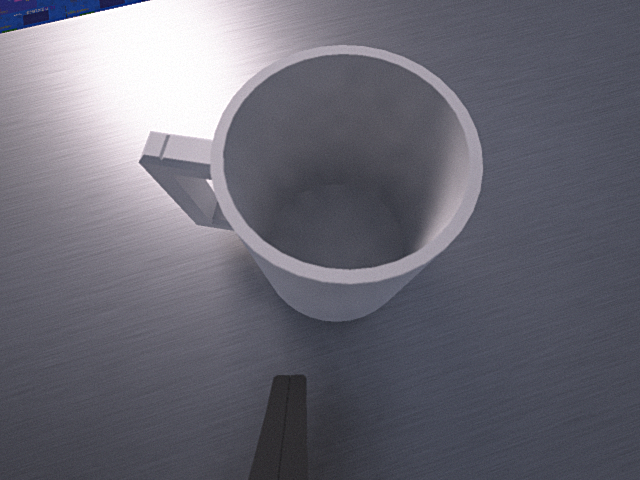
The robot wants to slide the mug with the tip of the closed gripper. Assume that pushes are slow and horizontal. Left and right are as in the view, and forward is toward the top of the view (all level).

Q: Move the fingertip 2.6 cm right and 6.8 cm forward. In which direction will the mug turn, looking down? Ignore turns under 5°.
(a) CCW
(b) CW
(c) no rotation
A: a

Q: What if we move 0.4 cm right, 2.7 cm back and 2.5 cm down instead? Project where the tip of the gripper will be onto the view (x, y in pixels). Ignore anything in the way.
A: (305, 458)

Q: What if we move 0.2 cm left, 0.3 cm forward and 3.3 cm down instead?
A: (292, 367)
